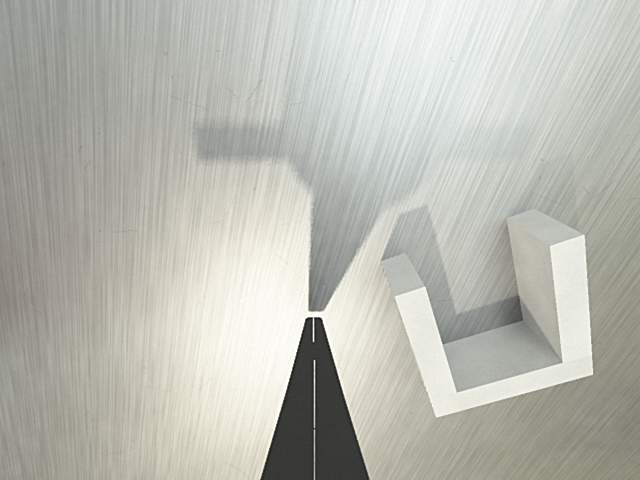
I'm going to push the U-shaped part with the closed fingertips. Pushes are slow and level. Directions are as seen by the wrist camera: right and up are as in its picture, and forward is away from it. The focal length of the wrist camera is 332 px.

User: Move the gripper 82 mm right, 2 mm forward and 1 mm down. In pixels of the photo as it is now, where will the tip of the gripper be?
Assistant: (455, 321)

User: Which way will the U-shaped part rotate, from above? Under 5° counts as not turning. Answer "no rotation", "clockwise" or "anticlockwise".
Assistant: no rotation

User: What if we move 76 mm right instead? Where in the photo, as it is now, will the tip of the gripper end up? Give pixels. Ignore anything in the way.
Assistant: (446, 320)
